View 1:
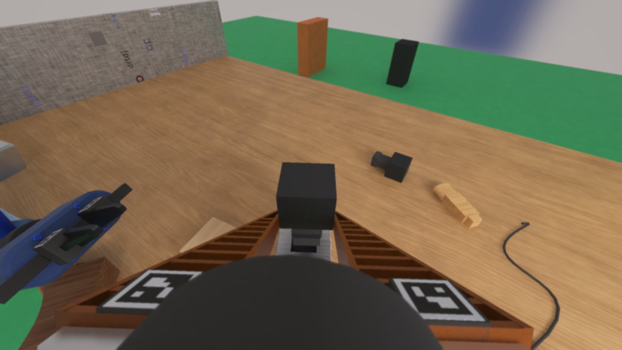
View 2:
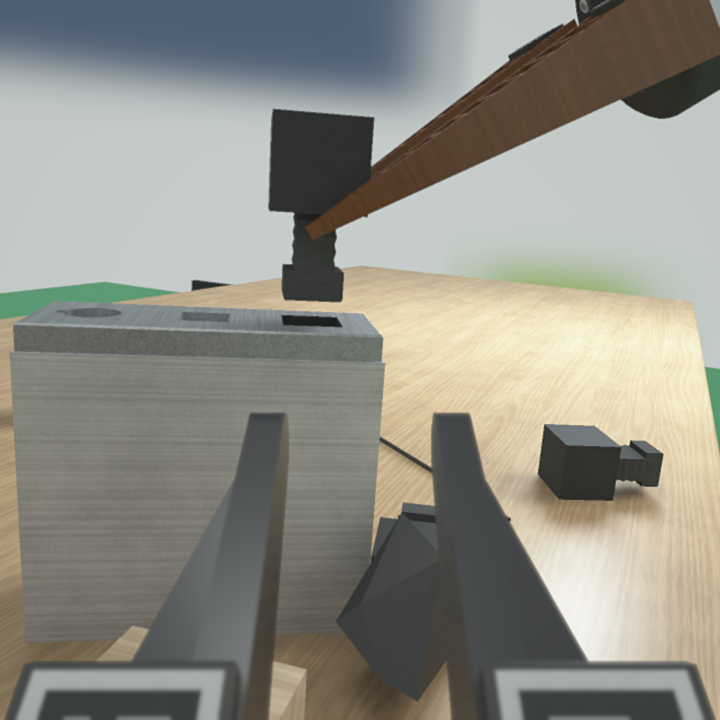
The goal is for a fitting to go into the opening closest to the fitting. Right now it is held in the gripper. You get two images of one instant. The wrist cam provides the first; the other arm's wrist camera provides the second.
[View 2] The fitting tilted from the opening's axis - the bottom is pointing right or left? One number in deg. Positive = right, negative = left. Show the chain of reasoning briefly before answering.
Bottom at (310, 297)
50 mm back along its center line: (318, 143)
If it were straight, that would be at (318, 143)
The difference has a component of 0.0 px left
At about 3.1 px/mm, that's 0.0 / 3.1 = 0.0 mm
Its rear end leans asin(0.0 / 50) = 0° that way
Answer: 0

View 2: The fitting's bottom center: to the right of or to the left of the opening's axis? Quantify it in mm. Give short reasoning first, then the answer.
Bottom at (310, 297), opening at (311, 320)
Gap along the axis ≈ 7.8 mm
Pushed straight in, it lands at (309, 319)
Its miss has a component of 1.6 px left
Scale that way ≈ 2.94 px/mm
Offset = 1.6 / 2.94 = 0.5 mm
Answer: left, 0.5 mm

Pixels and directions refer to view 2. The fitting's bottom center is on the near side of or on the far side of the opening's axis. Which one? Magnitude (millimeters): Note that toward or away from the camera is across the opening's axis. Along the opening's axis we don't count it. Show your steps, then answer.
View 2: bottom at (310, 297), opening at (311, 320)
View 1: bottom at (307, 234), opening at (304, 240)
Let g be the gap along the axis, d the offset away from view 2's camera, and s the offset to the right in view 2
s ≈ -0.5 mm
In view 2 it looks 8.0 mm out along the axis: 0.98 g + 0.18 d = 8.0
In view 1 it looks 2.2 mm across the axis (right is positive): 0.99 d - 0.14 s = 2.2
Solving: g = 7.8 mm, d = 2.2 mm
Answer: far side, 2.2 mm
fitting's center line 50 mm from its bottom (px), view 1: (307, 188)
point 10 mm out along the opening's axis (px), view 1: (304, 233)
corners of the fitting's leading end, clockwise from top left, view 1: (295, 224), (319, 225), (319, 245), (293, 245)
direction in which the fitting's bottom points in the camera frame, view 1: [-0.02, 0.74, 0.67]
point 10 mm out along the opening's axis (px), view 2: (312, 291)
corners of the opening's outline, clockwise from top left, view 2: (281, 314), (336, 316), (343, 327), (283, 325)
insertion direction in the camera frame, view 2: [-0.06, 0.97, 0.23]
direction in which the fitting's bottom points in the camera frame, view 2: [-0.06, 0.97, 0.23]
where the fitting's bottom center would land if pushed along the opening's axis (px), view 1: (307, 240)
